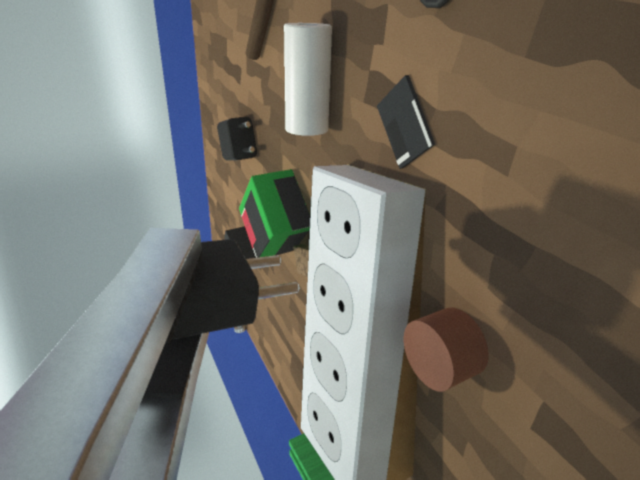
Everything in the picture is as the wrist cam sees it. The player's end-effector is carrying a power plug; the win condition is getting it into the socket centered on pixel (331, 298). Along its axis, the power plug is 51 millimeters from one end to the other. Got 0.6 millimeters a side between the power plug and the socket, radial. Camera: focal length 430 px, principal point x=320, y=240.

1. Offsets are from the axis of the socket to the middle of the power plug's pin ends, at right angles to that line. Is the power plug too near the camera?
Yes

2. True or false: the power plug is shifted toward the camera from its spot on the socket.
True

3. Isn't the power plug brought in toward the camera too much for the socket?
Yes

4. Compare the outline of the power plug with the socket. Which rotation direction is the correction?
Counterclockwise

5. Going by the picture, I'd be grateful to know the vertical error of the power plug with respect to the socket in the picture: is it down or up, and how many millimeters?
Up, 15 mm

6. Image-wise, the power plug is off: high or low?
High

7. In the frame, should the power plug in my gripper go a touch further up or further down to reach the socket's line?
down
